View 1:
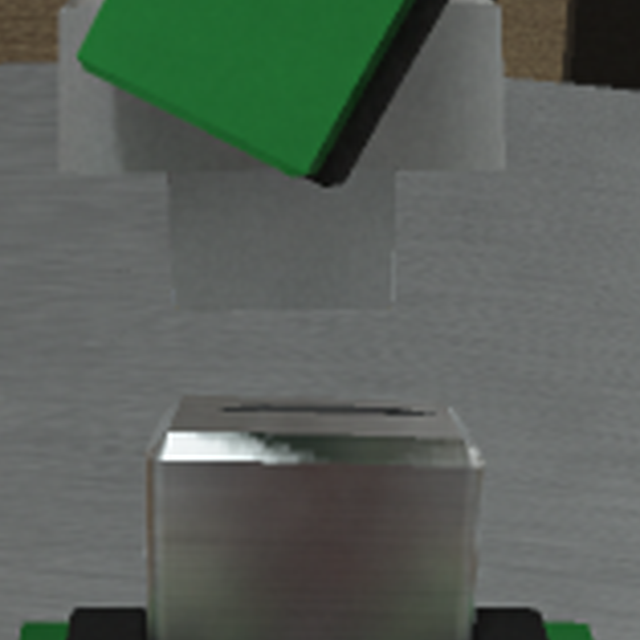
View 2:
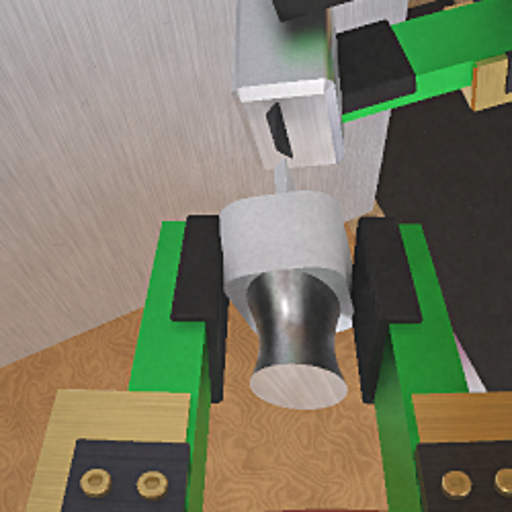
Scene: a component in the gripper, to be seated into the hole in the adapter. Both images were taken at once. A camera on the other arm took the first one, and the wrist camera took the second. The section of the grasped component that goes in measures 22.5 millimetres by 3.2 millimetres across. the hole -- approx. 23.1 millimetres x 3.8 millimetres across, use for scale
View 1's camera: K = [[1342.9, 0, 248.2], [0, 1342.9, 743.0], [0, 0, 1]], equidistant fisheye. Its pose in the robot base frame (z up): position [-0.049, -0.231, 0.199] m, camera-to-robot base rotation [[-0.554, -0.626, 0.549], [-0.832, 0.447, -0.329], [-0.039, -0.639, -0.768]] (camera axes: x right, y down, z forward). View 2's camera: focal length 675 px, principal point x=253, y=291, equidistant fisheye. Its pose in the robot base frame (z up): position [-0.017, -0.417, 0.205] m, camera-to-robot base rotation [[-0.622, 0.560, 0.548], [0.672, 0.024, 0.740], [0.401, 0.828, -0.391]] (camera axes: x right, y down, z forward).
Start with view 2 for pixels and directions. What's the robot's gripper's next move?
Tilt the component's tail end 3.1 degrees to the left, pivoting on its leading end. Shift the component 1.7 mm to the left and 4.7 mm toward the viewer. Then push it straight in.
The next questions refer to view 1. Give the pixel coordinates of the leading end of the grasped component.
x=283, y=307
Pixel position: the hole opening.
x=328, y=409
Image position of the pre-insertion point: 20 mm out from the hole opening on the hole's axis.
x=332, y=220
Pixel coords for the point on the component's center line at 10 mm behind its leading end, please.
x=282, y=211
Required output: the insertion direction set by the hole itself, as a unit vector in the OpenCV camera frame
[-0.01, 0.90, 0.44]
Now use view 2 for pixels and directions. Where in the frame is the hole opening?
x=278, y=132
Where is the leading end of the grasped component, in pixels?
x=286, y=181
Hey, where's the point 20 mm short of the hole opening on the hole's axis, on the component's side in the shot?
x=279, y=205
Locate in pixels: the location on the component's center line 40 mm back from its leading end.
x=297, y=346
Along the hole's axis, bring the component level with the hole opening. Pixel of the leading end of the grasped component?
x=286, y=143
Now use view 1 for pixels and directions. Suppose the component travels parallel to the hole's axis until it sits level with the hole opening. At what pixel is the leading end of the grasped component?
x=281, y=410
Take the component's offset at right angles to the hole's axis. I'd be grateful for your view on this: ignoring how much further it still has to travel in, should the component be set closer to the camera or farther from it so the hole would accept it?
farther
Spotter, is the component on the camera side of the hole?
Yes
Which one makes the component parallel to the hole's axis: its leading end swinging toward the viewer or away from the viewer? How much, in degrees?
Toward, 2.9 degrees
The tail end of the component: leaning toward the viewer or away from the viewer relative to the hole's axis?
Toward
